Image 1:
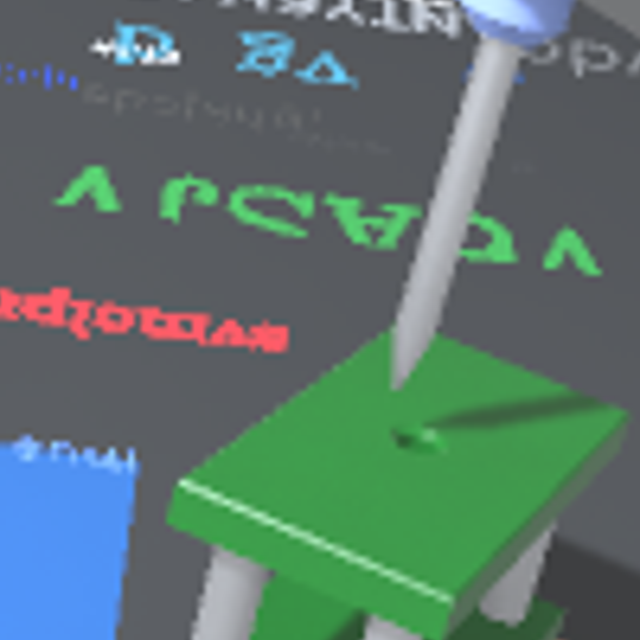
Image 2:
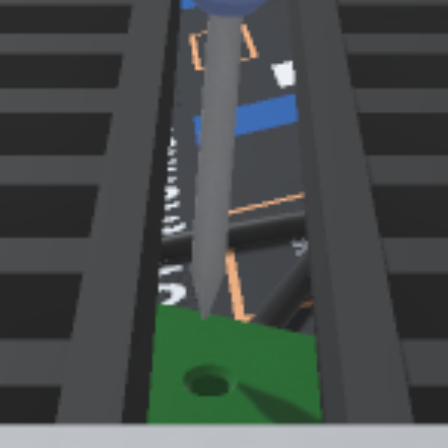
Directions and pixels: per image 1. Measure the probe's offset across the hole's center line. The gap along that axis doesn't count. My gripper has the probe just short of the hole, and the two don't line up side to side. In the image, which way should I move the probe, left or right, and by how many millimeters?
Right, 3.3 mm
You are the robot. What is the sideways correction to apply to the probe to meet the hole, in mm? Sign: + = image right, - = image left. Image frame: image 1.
+3.3 mm
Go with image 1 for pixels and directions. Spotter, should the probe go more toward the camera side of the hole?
No
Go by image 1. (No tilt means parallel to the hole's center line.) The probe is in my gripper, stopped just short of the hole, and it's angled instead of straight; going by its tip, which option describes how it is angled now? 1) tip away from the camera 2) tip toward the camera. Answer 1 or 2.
2
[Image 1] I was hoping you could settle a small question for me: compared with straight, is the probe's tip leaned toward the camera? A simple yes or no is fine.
Yes
